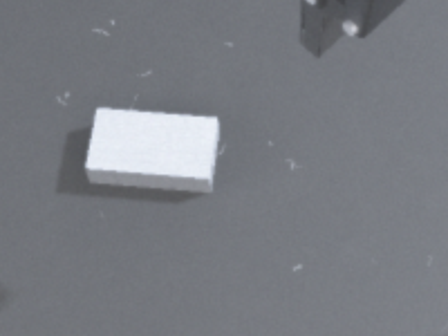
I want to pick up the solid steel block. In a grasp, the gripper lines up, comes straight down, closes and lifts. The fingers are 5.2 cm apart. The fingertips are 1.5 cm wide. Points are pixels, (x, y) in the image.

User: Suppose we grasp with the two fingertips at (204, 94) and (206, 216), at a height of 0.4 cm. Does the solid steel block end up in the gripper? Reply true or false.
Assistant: true
